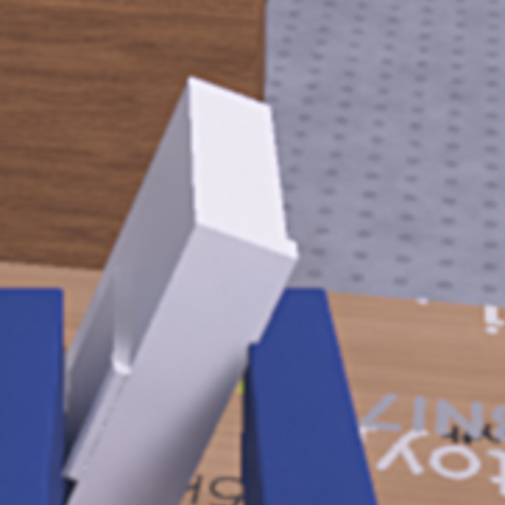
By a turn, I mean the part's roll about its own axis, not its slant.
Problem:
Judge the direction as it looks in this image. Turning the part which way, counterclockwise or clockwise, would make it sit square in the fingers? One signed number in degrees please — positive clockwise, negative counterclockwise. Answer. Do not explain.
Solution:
-22

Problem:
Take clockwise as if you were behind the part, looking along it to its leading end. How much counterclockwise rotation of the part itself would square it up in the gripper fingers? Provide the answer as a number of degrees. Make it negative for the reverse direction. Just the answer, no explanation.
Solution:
22

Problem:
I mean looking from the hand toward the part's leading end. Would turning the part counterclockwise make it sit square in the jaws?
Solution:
yes

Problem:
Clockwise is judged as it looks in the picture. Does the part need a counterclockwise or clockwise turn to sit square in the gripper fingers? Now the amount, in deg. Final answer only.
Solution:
counterclockwise, 22°
